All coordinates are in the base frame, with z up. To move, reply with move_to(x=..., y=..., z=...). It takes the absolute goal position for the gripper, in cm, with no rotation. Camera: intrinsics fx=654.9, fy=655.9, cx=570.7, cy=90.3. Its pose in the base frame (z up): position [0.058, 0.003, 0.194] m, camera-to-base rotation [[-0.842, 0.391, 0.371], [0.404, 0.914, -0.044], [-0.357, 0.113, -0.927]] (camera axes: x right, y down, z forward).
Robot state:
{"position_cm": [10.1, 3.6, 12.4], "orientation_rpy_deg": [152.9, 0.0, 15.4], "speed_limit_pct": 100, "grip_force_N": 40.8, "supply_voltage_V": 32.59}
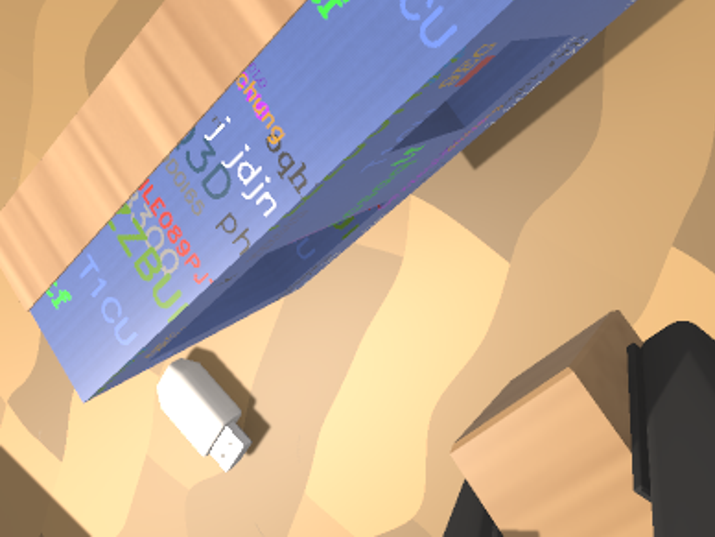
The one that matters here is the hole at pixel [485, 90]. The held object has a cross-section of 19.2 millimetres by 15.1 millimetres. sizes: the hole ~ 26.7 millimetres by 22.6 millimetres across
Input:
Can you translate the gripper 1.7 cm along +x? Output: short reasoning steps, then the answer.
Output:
Now at [10.1, 3.6, 12.4]
Move by [1.7, 0.0, 0.0]
x: 10.1 + 1.7 = 11.8
y: 3.6 + 0.0 = 3.6
z: 12.4 + 0.0 = 12.4
=> move_to(x=11.8, y=3.6, z=12.4)
